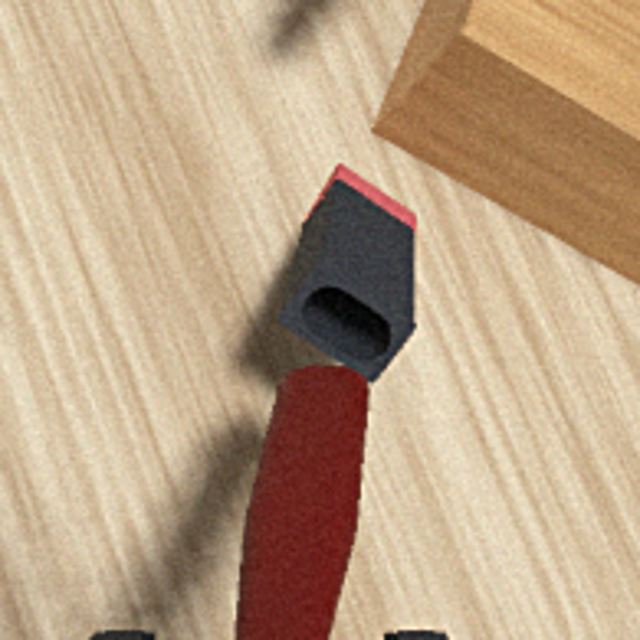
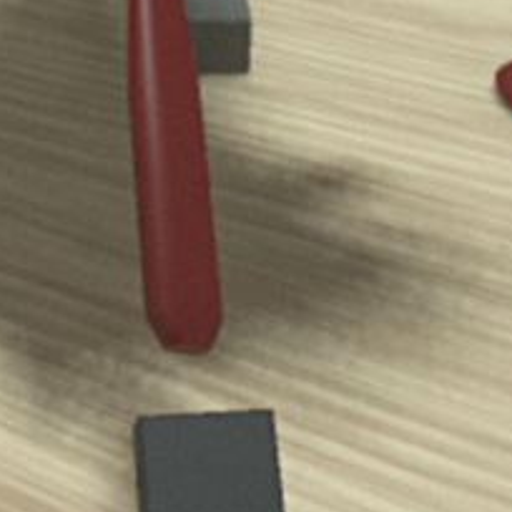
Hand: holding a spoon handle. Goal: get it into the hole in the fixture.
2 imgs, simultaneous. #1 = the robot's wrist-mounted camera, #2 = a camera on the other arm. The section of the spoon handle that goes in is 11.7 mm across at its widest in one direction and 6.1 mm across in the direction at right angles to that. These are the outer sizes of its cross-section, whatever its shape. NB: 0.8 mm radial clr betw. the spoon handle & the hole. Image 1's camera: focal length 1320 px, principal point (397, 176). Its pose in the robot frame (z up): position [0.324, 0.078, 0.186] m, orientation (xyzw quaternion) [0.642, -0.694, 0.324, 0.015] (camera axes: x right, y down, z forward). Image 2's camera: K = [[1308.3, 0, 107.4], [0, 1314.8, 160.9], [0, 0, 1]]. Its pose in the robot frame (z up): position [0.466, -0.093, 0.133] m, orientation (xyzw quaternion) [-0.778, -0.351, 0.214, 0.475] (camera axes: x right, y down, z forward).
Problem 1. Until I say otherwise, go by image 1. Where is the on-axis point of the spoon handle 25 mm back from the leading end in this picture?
(310, 471)

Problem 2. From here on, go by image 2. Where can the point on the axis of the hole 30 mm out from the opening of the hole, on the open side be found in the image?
(179, 188)

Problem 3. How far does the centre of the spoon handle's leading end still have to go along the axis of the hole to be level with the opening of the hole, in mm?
10 mm

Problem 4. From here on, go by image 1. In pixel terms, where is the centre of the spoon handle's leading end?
(326, 377)

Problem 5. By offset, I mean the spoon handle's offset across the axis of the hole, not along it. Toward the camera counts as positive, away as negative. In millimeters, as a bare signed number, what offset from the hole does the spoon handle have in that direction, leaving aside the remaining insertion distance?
-4

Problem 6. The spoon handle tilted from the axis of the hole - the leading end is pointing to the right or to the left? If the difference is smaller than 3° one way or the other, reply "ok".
ok

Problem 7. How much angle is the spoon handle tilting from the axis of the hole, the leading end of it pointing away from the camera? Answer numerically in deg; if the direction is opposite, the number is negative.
-1

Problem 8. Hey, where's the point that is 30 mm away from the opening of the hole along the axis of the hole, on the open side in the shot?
(335, 419)

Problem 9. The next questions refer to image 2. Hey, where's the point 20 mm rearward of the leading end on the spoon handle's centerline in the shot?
(174, 202)

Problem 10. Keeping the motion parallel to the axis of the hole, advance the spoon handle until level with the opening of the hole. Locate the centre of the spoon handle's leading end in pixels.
(194, 427)

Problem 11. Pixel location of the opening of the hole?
(201, 420)

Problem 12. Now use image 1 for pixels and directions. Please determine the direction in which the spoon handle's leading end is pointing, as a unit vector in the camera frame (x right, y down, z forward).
[0.02, -0.27, 0.96]

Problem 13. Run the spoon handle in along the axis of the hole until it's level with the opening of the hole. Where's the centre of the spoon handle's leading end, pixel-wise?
(330, 349)

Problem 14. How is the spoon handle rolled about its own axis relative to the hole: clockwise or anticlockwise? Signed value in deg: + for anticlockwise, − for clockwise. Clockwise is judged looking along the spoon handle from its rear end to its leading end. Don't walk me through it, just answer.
36

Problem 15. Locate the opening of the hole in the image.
(347, 323)

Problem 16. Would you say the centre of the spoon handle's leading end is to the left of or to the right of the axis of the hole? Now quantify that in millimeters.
2 mm left

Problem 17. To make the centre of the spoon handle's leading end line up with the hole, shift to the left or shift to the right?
Right

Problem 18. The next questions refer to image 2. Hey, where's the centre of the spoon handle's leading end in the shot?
(187, 350)

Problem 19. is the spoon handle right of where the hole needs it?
no

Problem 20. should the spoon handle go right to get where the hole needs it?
yes
